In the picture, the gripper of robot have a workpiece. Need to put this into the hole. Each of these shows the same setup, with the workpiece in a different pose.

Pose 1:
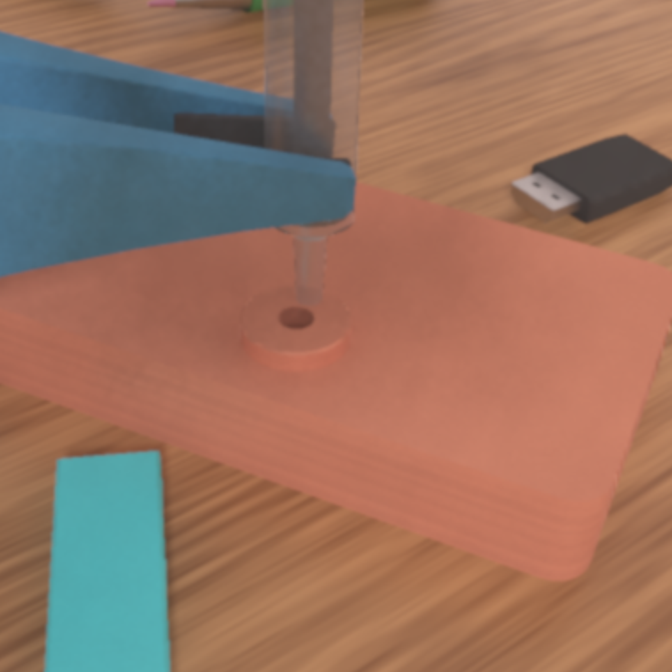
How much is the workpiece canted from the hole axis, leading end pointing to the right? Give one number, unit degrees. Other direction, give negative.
1
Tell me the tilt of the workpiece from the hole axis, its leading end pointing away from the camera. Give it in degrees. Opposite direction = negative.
-6
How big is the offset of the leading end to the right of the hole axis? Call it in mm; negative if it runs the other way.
2.1
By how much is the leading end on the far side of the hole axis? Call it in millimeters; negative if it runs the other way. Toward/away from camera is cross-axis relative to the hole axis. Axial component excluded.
2.0
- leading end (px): (309, 298)
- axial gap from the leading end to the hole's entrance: 2.5 mm

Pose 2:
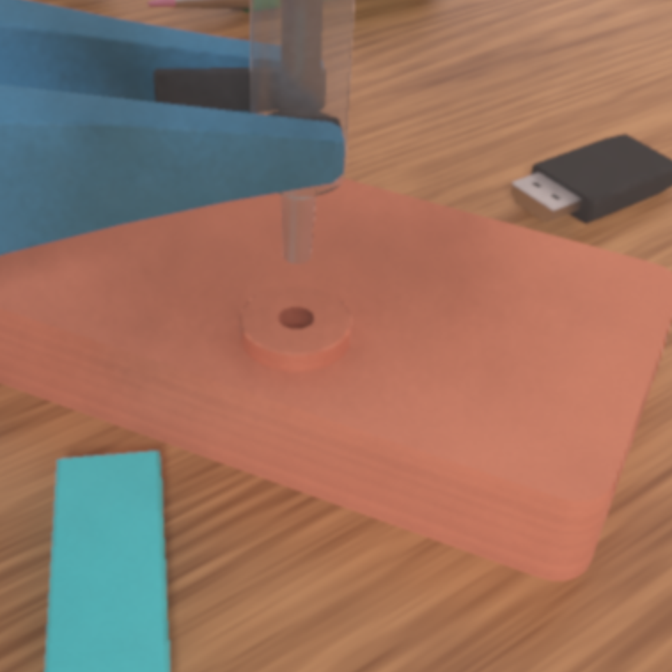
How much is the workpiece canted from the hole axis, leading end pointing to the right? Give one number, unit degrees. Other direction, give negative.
0
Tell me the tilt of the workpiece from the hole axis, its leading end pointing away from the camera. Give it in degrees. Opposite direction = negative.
0
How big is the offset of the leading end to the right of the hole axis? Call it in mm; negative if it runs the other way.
0.0
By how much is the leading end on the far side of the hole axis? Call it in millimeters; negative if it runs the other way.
0.0
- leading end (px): (297, 256)
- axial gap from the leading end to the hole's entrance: 12.3 mm

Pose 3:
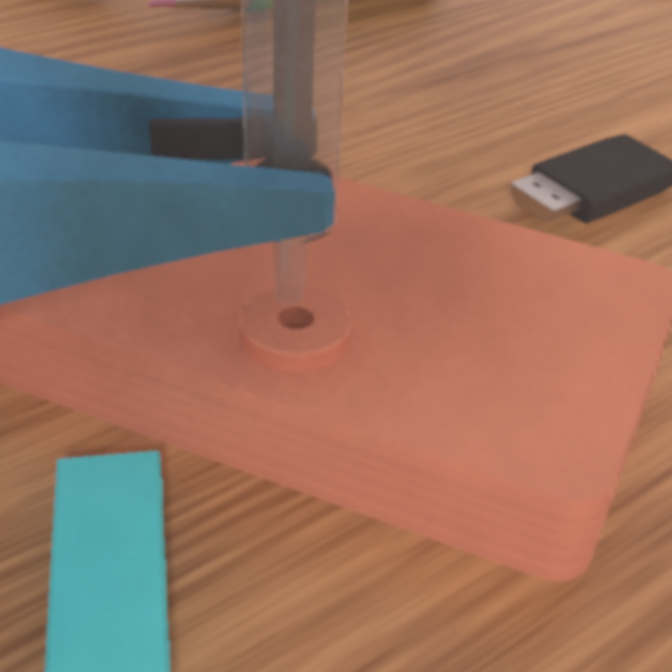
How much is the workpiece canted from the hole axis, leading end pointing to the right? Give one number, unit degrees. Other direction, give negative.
0
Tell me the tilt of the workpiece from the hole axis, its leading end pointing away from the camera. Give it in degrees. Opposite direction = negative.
1
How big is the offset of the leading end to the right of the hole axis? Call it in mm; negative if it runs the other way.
-1.1
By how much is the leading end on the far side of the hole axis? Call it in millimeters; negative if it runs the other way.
-0.2
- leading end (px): (289, 295)
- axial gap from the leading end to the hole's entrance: 4.6 mm

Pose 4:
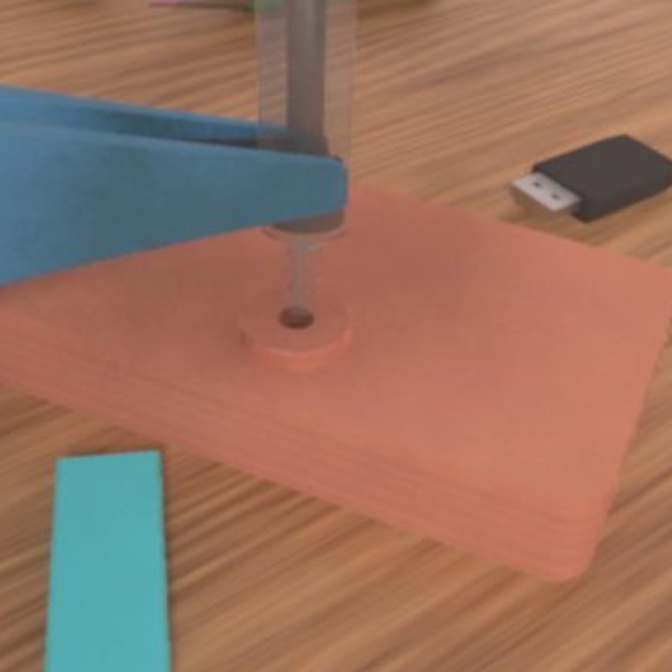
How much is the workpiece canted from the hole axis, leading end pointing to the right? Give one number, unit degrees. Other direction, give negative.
1
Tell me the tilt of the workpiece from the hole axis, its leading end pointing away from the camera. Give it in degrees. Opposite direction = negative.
-8
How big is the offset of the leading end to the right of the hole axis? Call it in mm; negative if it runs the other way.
1.2
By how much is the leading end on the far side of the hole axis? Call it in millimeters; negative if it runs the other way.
0.3
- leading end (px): (303, 308)
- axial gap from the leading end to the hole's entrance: 1.6 mm

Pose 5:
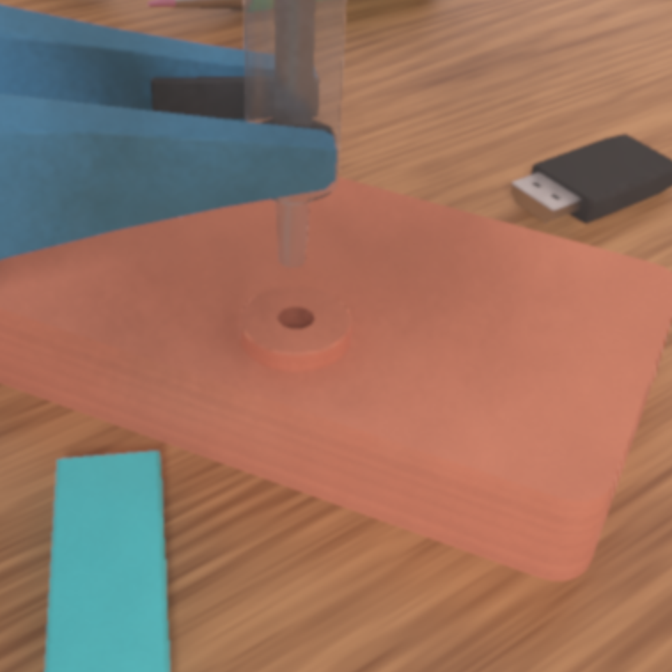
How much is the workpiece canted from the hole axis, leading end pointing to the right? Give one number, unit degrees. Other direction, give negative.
0
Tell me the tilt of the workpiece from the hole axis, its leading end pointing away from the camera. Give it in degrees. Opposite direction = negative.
0
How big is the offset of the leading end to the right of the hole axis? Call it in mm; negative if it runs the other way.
-0.8
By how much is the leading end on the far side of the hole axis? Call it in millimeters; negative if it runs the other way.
3.0
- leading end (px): (292, 260)
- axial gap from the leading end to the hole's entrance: 9.5 mm

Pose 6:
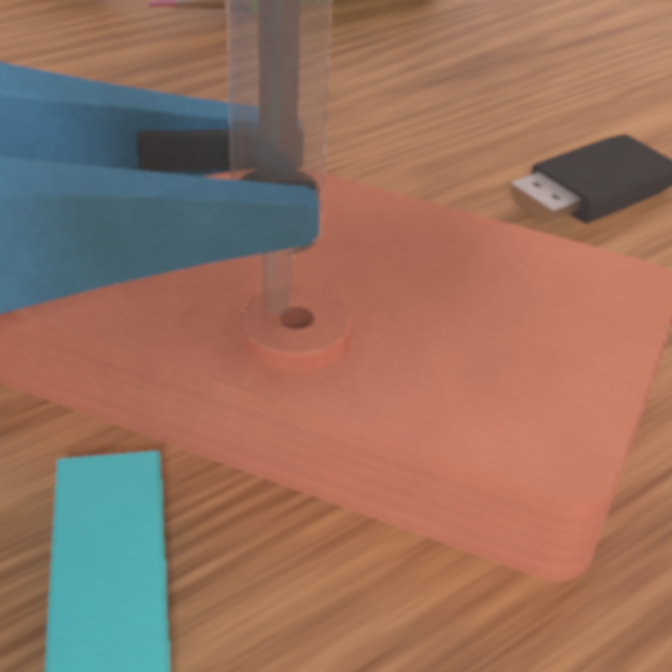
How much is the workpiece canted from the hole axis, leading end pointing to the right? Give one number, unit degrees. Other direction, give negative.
0
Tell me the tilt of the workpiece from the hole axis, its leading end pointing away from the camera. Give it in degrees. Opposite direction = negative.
1
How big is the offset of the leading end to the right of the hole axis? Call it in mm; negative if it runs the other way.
-3.2
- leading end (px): (276, 305)
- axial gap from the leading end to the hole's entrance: 2.3 mm

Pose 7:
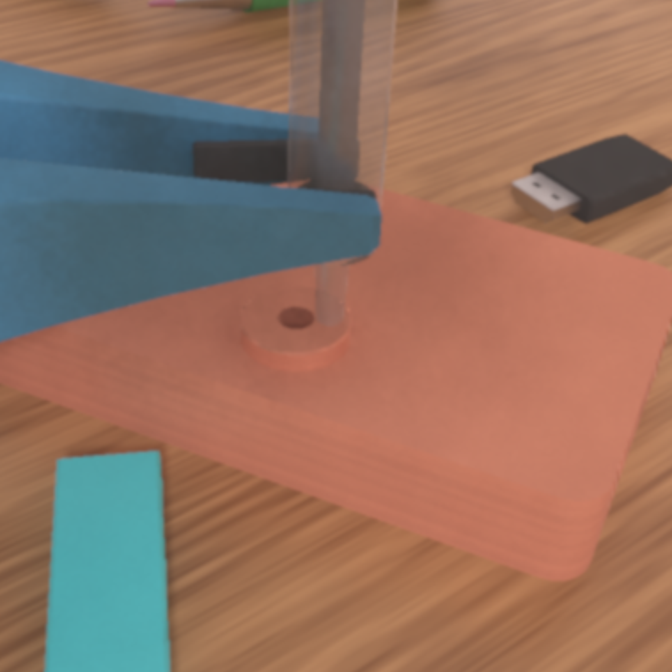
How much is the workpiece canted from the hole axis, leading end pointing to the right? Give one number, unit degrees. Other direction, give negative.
0
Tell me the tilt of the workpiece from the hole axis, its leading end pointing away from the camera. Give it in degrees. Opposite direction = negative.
0
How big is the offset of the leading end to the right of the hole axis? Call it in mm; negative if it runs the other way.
5.5
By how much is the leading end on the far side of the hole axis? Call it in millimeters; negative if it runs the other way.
-3.0
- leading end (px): (329, 317)
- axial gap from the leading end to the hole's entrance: 2.6 mm
